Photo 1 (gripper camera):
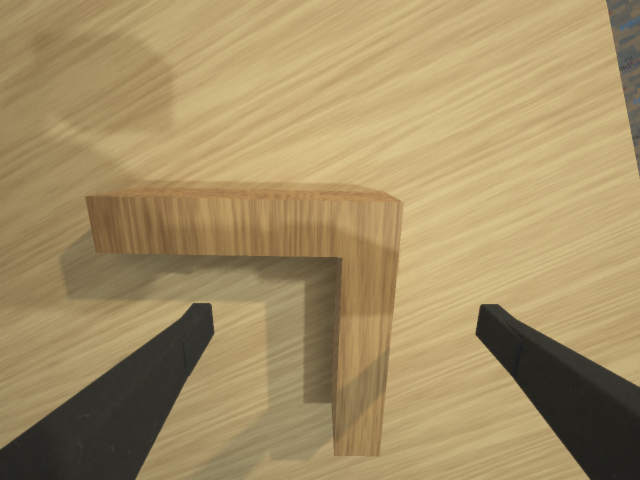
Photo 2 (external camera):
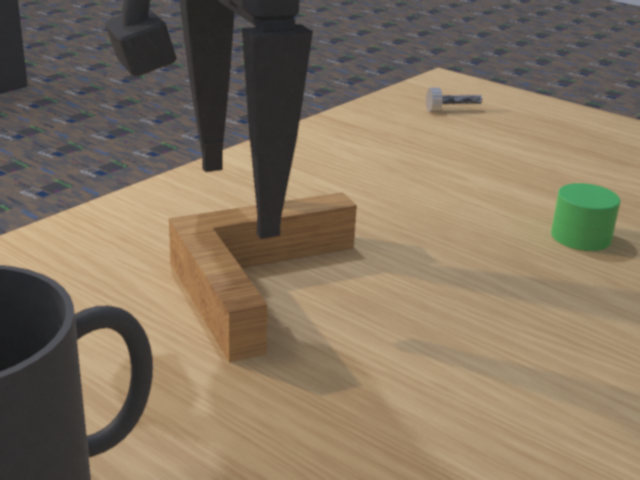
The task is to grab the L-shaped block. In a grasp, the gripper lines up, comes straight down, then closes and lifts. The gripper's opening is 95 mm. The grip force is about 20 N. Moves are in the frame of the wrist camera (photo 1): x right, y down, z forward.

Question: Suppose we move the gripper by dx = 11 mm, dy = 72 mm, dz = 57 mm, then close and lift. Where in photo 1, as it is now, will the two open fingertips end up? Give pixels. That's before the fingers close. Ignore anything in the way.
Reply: (270, 422) and (443, 422)

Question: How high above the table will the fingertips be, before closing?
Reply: 15 mm

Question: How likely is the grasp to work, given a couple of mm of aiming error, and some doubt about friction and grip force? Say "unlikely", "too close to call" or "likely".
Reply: likely

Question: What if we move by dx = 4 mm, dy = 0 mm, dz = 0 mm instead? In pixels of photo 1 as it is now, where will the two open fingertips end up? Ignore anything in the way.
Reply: (225, 318) and (488, 319)

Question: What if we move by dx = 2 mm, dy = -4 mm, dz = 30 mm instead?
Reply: (240, 293) and (445, 293)

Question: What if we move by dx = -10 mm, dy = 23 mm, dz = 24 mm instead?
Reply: (211, 356) and (426, 356)

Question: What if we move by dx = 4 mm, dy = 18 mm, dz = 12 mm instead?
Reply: (233, 355) and (471, 356)

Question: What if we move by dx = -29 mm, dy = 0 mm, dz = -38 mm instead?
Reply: (31, 361) and (437, 362)
